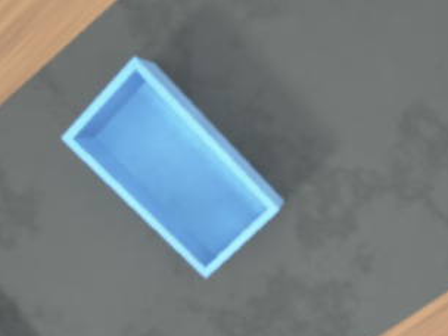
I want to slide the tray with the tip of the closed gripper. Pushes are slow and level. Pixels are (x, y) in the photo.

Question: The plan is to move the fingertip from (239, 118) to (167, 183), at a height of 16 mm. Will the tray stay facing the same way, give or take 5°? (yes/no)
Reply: yes
